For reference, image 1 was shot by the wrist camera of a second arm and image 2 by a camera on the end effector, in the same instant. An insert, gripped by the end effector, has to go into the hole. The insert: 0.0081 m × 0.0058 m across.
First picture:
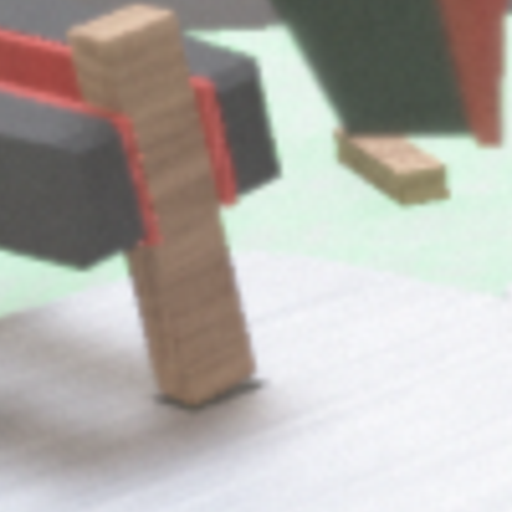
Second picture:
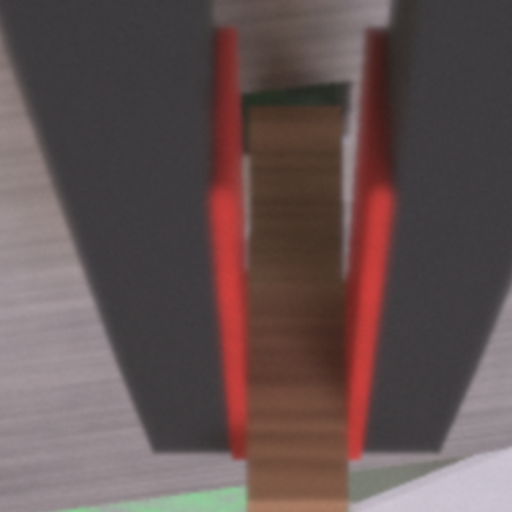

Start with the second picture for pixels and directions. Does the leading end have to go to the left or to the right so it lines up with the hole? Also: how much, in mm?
0.1 mm right
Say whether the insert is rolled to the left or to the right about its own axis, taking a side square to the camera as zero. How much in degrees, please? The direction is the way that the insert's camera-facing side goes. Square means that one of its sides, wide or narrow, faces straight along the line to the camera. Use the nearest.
1° right
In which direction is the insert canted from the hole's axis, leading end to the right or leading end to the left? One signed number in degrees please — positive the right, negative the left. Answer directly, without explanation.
9
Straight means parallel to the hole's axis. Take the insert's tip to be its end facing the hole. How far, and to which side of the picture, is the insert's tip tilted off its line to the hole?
9° to the right
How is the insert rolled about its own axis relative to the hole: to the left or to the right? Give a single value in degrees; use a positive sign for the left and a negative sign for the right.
0
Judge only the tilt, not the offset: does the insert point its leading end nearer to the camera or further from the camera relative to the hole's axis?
Nearer
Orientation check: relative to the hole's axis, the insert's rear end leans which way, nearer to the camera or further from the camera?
Further
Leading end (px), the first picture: x=208, y=382
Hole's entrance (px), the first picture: x=210, y=390
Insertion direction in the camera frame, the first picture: [0.05, 0.94, 0.35]
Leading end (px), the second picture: x=295, y=127
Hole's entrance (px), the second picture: x=295, y=118
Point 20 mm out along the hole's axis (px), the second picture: x=331, y=301
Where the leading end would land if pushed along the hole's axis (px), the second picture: x=294, y=119
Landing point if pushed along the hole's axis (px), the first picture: x=210, y=391
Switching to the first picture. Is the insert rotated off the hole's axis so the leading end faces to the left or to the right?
Right
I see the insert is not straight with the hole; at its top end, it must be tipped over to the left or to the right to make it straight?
It must be tipped to the right.
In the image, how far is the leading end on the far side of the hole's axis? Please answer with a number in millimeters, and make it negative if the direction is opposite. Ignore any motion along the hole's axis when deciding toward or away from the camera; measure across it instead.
-0.1
